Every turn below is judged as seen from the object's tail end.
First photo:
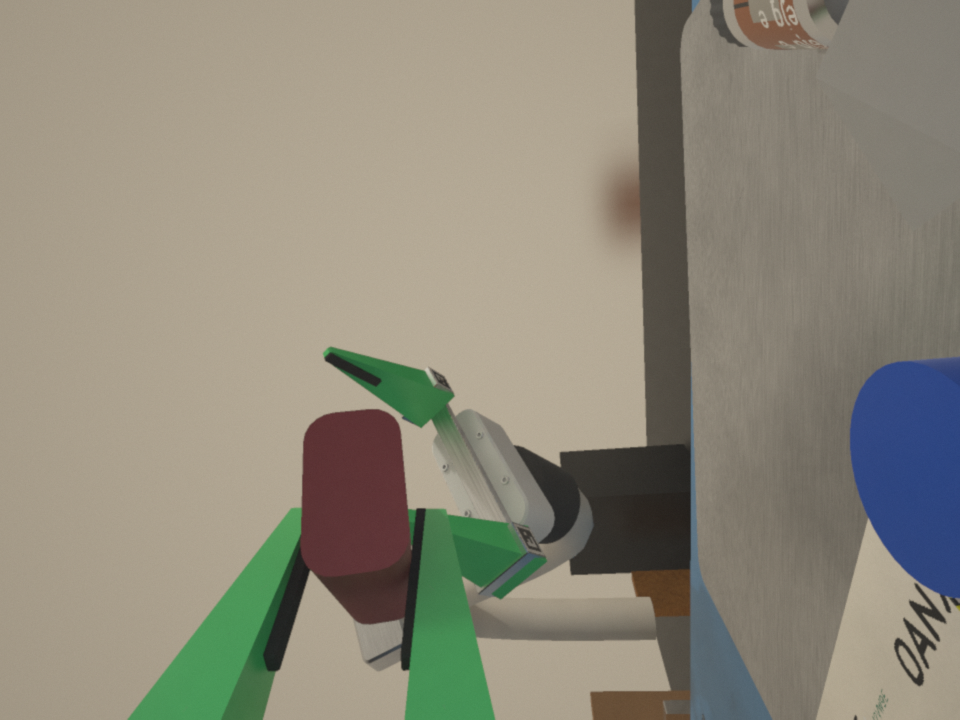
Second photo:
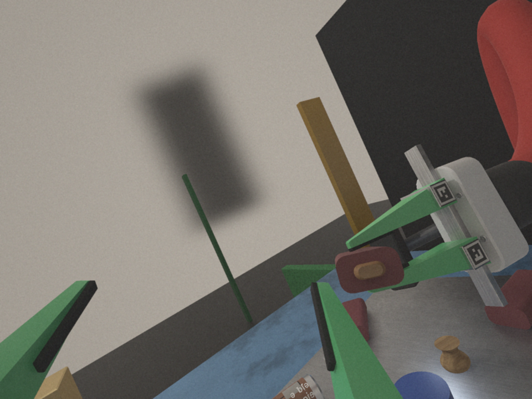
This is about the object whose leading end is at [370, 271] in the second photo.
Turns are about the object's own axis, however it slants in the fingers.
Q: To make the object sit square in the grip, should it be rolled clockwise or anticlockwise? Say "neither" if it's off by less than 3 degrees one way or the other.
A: clockwise

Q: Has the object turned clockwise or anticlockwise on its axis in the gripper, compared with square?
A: anticlockwise

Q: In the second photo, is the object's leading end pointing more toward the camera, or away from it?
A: toward
